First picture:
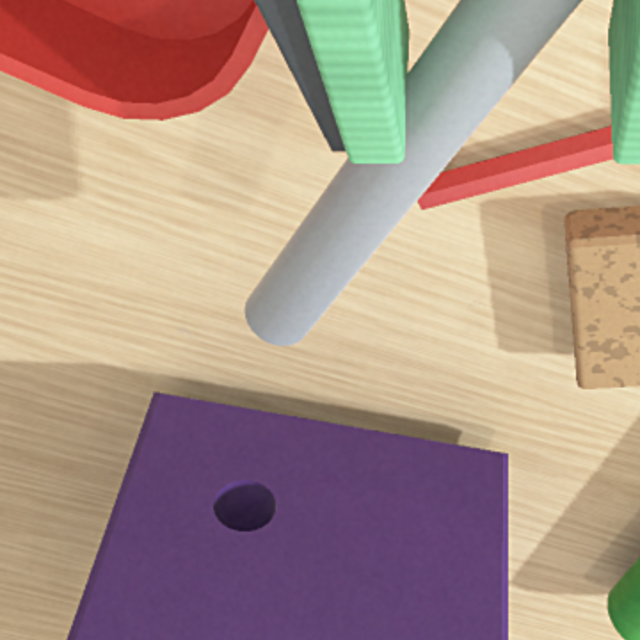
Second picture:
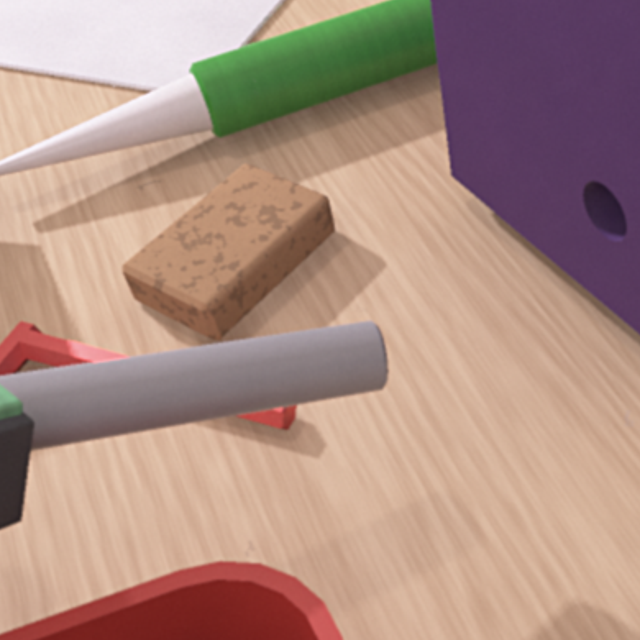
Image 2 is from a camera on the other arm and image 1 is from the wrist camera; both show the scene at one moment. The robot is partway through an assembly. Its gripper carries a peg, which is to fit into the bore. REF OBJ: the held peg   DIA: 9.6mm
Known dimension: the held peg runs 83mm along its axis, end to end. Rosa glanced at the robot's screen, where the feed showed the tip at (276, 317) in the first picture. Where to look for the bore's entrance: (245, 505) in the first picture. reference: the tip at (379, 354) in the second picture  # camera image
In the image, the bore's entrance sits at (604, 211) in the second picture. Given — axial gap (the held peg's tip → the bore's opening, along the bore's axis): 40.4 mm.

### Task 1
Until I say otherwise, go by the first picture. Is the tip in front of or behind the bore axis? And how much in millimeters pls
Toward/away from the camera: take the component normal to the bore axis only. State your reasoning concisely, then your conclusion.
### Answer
The first picture: tip at (276, 317), bore at (245, 505)
The second picture: tip at (379, 354), bore at (604, 211)
Let g be the gap along the axis, d the offset away from the first picture's camera, and s the offset to the right in the first picture
s ≈ -0.5 mm
In the first picture it looks 25.5 mm out along the axis: 0.59 g + 0.81 d = 25.5
In the second picture it looks 35.6 mm out along the axis: 0.87 g + 0.36 d + 0.34 s = 35.6
Solving: g = 40.2 mm, d = 2.2 mm
Answer: behind, 2.2 mm

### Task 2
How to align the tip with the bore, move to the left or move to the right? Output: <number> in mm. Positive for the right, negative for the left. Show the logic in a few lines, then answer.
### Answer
Tip at (276, 317), bore at (245, 505)
Gap along the axis ≈ 40.4 mm
Pushed straight in, it lands at (243, 494)
Its miss has a component of 3.2 px to the left
Scale that way ≈ 6.34 px/mm
Offset = 3.2 / 6.34 = 0.5 mm
Answer: +0.5

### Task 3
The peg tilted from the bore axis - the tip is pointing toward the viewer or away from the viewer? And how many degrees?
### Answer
away, 13°

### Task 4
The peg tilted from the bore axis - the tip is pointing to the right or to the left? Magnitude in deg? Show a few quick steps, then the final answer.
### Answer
Tip at (276, 317)
50 mm back along its center line: (441, 101)
If it were straight, that would be at (334, 2)
The difference has a component of 120.4 px to the right
At about 9.08 px/mm, that's 120.4 / 9.08 = 13.3 mm
Its back end leans asin(13.3 / 50) = 15° that way, so its tip points to the left
Answer: left, 15°
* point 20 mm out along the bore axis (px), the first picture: (260, 423)
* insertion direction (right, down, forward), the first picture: [-0.26, 0.77, 0.58]
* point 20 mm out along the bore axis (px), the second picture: (496, 273)
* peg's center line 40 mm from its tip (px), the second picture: (65, 405)
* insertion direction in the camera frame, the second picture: [0.81, -0.47, 0.36]
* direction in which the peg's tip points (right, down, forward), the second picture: [0.93, -0.14, 0.33]
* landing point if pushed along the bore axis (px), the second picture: (606, 223)

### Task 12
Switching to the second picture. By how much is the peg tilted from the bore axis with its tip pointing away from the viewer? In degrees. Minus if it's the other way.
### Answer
-1

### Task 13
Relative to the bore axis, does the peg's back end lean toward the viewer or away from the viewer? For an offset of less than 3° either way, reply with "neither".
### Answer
neither

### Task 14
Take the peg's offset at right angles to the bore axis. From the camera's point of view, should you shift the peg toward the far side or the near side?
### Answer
The near side

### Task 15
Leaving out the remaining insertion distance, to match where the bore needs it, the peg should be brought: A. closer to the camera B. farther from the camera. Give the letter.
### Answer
A
